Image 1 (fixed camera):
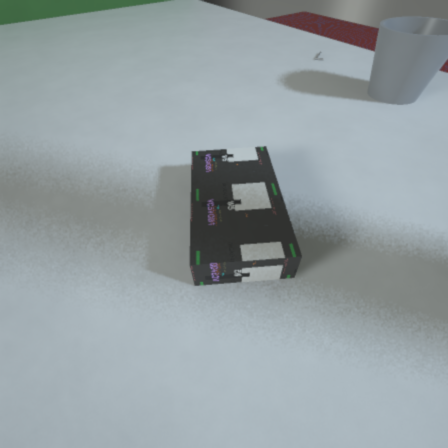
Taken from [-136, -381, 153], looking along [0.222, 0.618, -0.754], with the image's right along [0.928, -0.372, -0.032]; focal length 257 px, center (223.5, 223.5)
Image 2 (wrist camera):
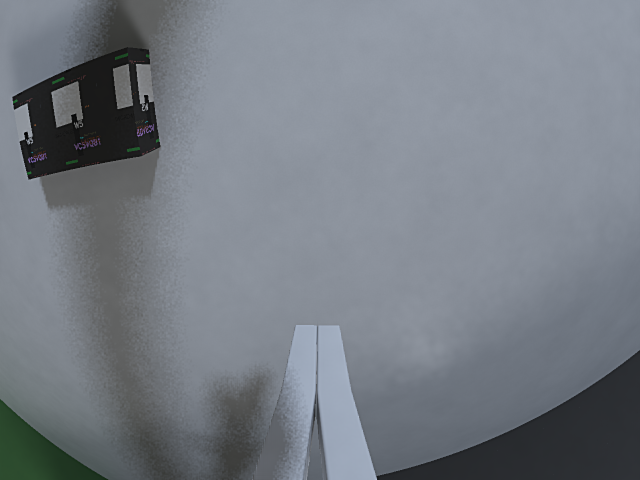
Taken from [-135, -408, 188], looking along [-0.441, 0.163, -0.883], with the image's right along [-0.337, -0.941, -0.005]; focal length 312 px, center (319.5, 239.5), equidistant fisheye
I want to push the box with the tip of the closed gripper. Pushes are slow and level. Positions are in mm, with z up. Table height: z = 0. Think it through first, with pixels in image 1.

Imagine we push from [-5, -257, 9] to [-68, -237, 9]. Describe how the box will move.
Center of mass: [235, 205]
Path: [320, 187] to [241, 193]
Looking along the push, its line passes 18 mm right of the center of mass.
Pushing on the right turns it counterclockwise.
Answer: It slides, and turns counterclockwise by about 15° (seen from above).
